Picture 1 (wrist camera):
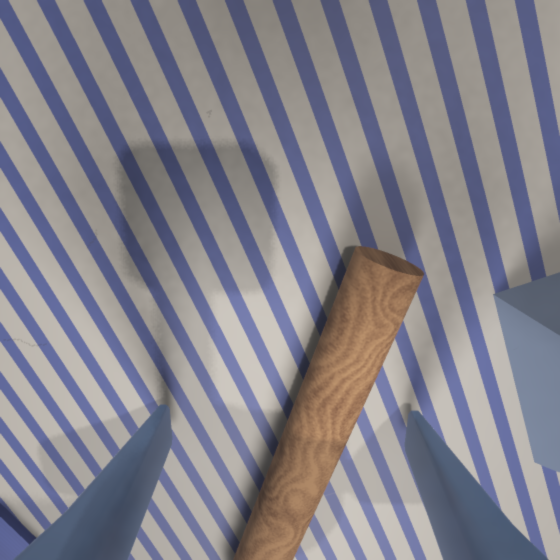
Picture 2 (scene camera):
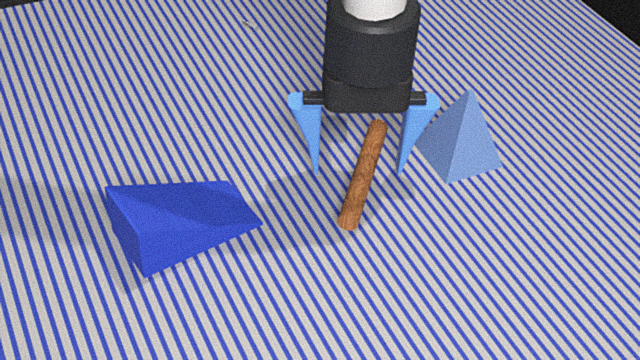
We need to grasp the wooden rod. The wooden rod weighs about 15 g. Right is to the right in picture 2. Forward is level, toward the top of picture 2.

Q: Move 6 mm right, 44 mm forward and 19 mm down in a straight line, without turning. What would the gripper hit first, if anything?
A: The table
